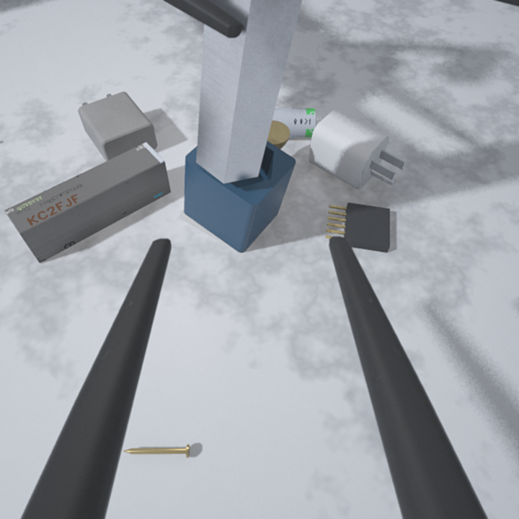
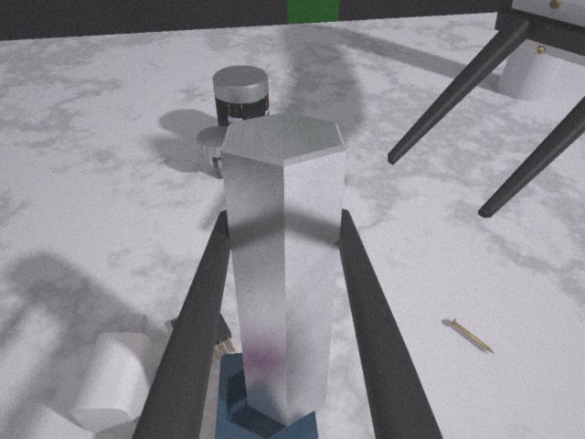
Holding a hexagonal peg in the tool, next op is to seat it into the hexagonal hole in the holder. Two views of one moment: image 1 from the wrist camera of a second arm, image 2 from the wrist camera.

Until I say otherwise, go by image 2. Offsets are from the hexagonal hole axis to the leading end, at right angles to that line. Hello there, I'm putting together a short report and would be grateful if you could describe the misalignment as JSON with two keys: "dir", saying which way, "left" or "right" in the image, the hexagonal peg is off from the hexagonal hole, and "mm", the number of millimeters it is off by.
{"dir": "right", "mm": 9.5}

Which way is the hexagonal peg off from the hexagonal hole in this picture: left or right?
right

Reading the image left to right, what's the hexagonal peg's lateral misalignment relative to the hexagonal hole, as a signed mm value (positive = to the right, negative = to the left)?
+9.5 mm

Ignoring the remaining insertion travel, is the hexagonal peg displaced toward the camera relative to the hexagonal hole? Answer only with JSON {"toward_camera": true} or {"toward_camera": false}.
{"toward_camera": true}

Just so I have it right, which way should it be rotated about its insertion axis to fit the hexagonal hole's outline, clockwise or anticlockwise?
Anticlockwise

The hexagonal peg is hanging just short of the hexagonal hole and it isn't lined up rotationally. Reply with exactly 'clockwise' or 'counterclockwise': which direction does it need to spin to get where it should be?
counterclockwise
